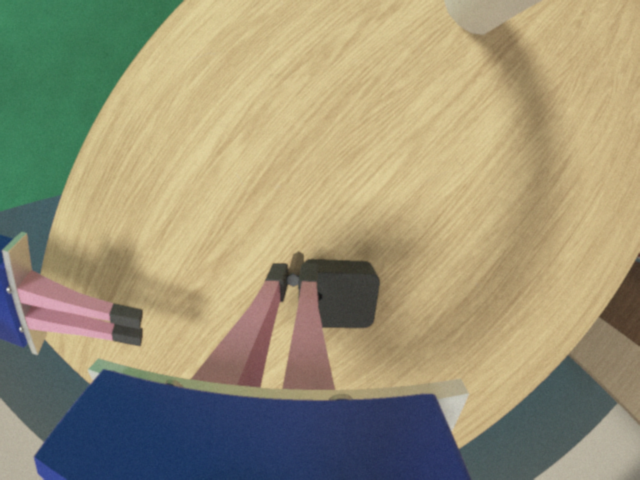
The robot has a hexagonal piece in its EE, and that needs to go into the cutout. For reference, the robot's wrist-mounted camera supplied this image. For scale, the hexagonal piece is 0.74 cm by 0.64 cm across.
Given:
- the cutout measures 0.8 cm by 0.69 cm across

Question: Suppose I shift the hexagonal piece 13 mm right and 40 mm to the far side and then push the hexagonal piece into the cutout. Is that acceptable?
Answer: No. Turn the hexagonal piece 3° clockwise, as seen from its tail end. Then make that move, and guide it straight in.
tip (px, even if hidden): [298, 256]
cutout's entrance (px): [317, 296]
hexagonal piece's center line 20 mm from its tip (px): [295, 269]
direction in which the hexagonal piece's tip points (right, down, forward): [-0.02, -0.28, 0.96]
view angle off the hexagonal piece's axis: 20°
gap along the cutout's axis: 28 mm
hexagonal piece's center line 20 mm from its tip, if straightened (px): [296, 269]
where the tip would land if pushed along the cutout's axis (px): [300, 243]
